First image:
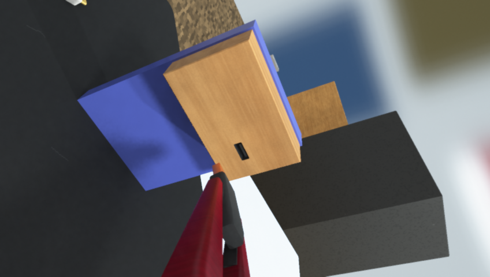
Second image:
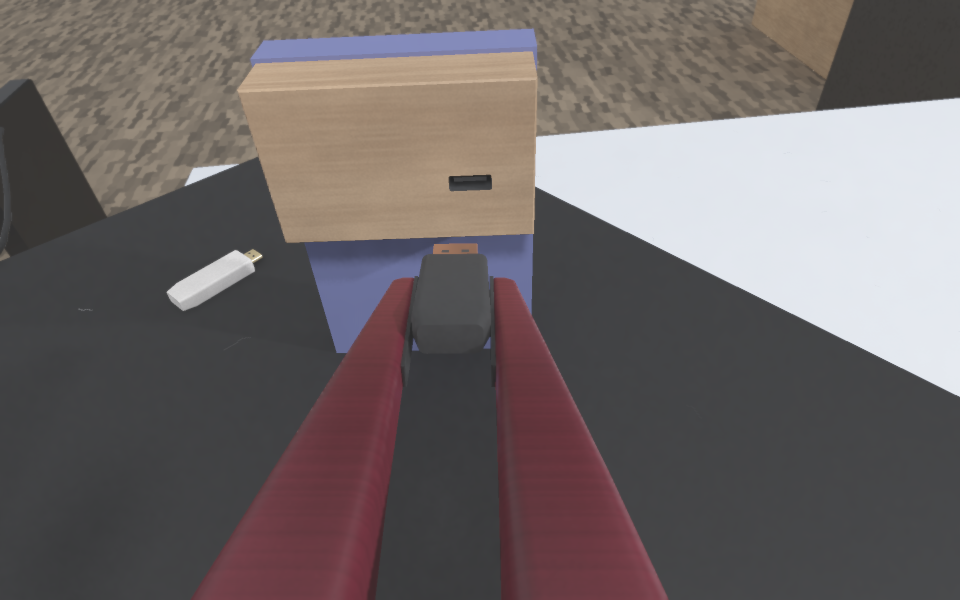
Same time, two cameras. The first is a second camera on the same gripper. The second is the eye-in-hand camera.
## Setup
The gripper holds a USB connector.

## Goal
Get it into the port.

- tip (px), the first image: (219, 172)
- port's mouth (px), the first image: (241, 151)
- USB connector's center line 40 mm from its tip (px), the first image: (228, 222)
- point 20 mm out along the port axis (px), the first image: (237, 172)
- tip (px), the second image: (455, 251)
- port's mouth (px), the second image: (470, 183)
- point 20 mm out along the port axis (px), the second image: (469, 222)
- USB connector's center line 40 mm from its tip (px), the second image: (451, 319)
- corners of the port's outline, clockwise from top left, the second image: (448, 176), (491, 174), (492, 189), (449, 191)
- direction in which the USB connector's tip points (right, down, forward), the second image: [-0.01, -0.44, 0.90]
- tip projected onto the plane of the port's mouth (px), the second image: (457, 208)
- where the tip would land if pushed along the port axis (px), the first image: (225, 149)
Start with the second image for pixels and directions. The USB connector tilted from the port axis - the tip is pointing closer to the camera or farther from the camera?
farther
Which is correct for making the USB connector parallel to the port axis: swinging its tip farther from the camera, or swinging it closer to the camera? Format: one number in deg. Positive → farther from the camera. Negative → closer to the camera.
-16
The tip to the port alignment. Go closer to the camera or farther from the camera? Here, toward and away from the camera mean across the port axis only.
closer
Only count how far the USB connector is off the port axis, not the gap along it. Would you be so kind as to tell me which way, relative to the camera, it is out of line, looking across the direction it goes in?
Away from the camera
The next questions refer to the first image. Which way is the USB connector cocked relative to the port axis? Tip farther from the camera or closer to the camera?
farther
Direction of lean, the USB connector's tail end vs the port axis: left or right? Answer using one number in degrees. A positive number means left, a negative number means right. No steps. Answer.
-14
